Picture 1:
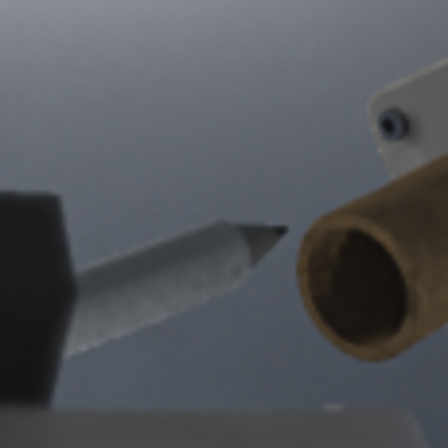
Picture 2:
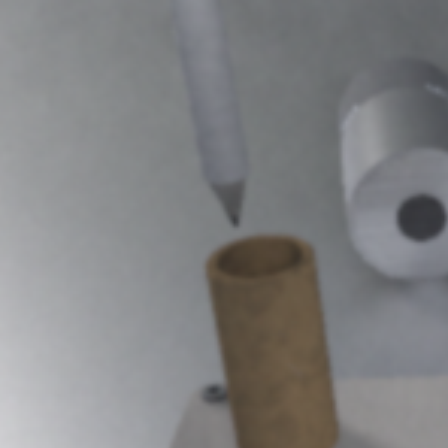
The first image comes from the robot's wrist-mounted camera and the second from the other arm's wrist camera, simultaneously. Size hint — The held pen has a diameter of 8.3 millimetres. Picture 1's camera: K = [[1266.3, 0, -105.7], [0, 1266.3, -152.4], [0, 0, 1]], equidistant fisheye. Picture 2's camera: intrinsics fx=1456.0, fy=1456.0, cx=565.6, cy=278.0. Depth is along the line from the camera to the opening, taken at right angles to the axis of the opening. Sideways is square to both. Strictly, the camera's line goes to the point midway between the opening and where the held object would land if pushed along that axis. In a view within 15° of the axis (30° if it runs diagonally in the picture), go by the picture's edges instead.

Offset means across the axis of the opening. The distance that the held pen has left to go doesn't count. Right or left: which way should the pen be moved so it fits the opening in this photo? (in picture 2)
right
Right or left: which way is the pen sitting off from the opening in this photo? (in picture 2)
left
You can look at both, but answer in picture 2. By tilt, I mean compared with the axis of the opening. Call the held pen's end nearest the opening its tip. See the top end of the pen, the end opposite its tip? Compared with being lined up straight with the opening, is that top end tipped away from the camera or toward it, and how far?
Away from the camera, 2 degrees.
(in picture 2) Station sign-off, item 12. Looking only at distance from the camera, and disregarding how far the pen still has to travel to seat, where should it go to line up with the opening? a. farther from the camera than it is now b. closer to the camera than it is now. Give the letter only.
b
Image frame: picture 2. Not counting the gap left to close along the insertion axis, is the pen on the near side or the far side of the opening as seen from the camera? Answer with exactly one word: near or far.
far
